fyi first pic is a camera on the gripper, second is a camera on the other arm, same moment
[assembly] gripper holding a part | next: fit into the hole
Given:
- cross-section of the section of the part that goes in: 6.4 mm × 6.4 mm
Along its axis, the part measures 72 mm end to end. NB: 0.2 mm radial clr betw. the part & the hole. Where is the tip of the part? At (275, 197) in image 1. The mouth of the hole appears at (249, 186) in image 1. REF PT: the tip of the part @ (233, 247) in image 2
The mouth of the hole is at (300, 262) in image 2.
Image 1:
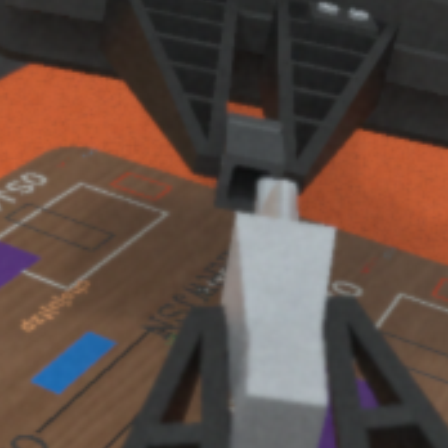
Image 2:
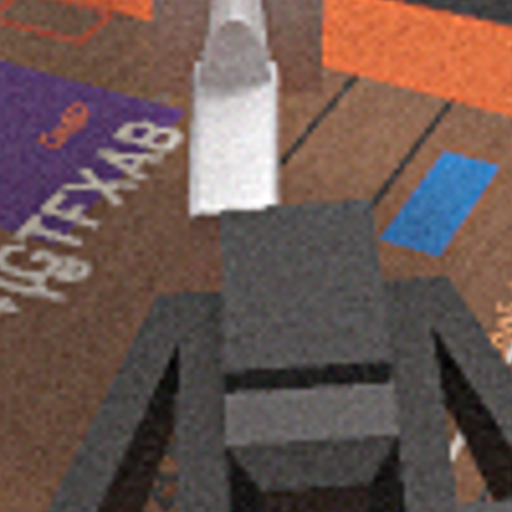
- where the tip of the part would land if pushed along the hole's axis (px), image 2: (234, 268)

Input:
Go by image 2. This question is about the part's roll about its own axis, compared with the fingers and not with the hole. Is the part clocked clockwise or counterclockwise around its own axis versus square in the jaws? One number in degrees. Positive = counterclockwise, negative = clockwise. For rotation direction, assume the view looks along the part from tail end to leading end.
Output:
-13.8
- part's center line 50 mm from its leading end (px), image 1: (275, 349)
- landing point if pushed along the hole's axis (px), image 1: (275, 192)
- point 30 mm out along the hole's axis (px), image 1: (249, 266)
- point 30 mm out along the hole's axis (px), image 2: (284, 18)
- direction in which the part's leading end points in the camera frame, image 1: [0.03, -0.42, 0.91]
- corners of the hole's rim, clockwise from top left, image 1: (233, 163), (273, 171), (264, 208), (225, 200)

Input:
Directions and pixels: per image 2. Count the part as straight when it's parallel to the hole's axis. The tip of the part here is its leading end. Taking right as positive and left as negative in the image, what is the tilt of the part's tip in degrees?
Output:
-1.5°

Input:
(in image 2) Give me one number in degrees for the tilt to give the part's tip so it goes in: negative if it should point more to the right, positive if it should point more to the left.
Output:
-1.5°
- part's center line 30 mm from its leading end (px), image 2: (237, 4)
